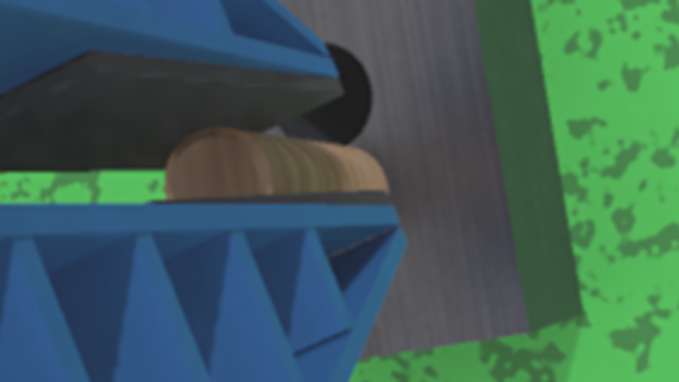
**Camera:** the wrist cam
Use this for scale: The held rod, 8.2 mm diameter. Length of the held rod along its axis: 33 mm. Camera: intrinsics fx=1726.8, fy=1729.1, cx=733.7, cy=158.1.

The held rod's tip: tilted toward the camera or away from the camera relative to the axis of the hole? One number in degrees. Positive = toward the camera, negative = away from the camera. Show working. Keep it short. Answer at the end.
Tip at (346, 191)
30 mm back along its center line: (227, 183)
If it were straight, that would be at (165, 209)
The difference has a component of 59.3 px toward the camera
At about 12.07 px/mm, that's 59.3 / 12.07 = 4.9 mm
Its rear end leans asin(4.9 / 30) = 9° that way, so its tip points away from the camera
Answer: -9

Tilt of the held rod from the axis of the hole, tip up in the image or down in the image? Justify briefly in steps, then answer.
Tip at (346, 191)
30 mm back along its center line: (227, 183)
If it were straight, that would be at (165, 209)
The difference has a component of 23.3 px up in the image
At about 13.41 px/mm, that's 23.3 / 13.41 = 1.7 mm
Its rear end leans asin(1.7 / 30) = 3° that way, so its tip points down in the image
Answer: Down

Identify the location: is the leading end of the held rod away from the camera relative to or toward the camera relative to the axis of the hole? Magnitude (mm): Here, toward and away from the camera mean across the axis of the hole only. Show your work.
Tip at (346, 191), hole at (321, 97)
Gap along the axis ≈ 0.7 mm
Pushed straight in, it lands at (349, 191)
Its miss has a component of 24.3 px toward the camera
Scale that way ≈ 9.97 px/mm
Offset = 24.3 / 9.97 = 2.4 mm
Answer: Toward, 2.4 mm

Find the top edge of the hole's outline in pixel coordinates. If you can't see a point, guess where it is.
(319, 42)

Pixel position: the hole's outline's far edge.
(271, 99)

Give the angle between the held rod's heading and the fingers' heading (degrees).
7°

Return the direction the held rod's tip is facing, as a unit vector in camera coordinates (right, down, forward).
[0.07, 0.04, 1.00]

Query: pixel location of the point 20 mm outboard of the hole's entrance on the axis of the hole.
(207, 95)
